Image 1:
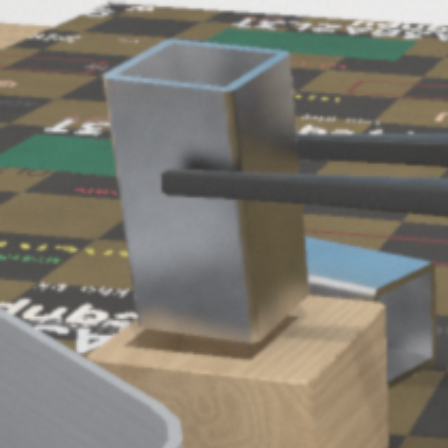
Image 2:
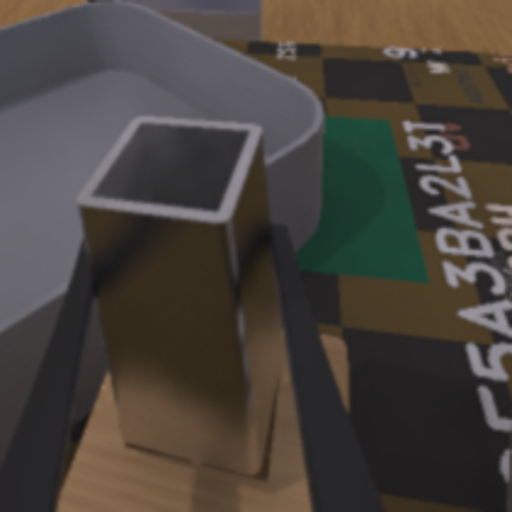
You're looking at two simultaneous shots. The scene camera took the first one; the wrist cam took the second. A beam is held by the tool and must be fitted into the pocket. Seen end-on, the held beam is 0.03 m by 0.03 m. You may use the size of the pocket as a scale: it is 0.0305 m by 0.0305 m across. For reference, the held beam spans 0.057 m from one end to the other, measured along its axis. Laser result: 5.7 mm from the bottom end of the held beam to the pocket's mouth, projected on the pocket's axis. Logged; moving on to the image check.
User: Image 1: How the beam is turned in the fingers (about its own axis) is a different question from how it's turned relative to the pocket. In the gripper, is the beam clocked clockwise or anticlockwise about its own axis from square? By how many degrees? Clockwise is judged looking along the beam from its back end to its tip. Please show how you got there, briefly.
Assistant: Across its tip, its midline runs from (166, 300) to (285, 316)
Square in the fingers, that would run from (159, 309) to (291, 308)
So it's rolled about 18° clockwise
=> 18 degrees clockwise

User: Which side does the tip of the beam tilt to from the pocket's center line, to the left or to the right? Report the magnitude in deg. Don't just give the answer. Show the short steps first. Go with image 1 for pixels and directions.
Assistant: Tip at (225, 308)
50 mm back along its center line: (202, 96)
If it were straight, that would be at (211, 91)
The difference has a component of 10.2 px to the left
At about 4.74 px/mm, that's 10.2 / 4.74 = 2.2 mm
Its back end leans asin(2.2 / 50) = 3° that way, so its tip points to the right
=> 3 degrees right

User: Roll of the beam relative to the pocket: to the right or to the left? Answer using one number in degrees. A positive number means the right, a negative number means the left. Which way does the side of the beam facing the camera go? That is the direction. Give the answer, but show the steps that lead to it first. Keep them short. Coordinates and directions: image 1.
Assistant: Across its tip, its midline runs from (166, 300) to (285, 316)
Matched to the pocket, that would run from (164, 302) to (287, 314)
So it's rolled about 4° to the left
=> -4

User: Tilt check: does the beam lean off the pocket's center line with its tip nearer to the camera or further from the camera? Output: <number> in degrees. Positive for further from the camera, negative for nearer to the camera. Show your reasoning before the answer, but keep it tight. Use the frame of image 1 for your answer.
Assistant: Tip at (225, 308)
50 mm back along its center line: (202, 96)
If it were straight, that would be at (211, 91)
The difference has a component of 4.3 px nearer to the camera
At about 1.04 px/mm, that's 4.3 / 1.04 = 4.1 mm
Its back end leans asin(4.1 / 50) = 5° that way, so its tip points further from the camera
=> 5

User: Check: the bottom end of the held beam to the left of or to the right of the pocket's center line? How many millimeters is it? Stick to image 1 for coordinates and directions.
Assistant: 3.1 mm right

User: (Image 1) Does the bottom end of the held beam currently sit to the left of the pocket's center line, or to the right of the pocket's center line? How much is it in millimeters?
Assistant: 3.1 mm right
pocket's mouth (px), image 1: (213, 331)
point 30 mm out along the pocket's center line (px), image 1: (205, 205)
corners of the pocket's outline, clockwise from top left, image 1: (122, 346), (178, 303), (299, 316), (251, 360)
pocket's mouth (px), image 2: (209, 391)
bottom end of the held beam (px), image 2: (206, 386)
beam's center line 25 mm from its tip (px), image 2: (193, 294)
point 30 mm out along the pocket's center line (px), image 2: (206, 286)
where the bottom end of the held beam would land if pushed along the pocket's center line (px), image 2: (207, 406)
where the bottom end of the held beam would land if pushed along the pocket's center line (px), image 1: (227, 332)
